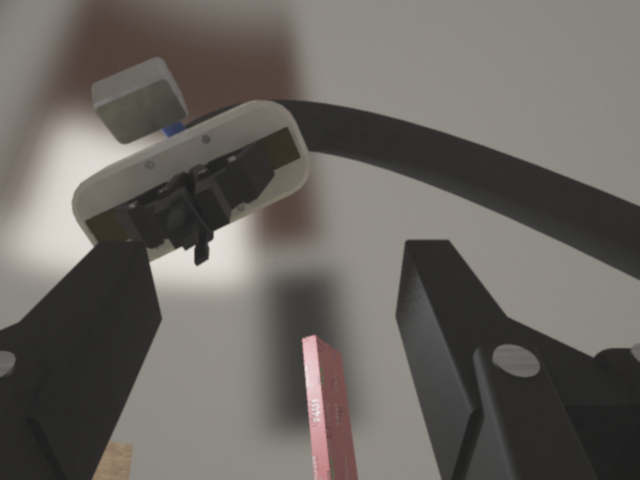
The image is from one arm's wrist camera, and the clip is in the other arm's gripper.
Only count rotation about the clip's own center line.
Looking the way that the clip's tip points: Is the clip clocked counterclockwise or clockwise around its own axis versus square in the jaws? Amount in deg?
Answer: clockwise, 6°

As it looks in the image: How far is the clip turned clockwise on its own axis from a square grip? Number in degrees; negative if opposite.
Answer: -6

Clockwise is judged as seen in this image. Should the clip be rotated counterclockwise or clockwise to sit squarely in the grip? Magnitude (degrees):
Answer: clockwise, 6°

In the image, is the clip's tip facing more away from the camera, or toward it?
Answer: toward
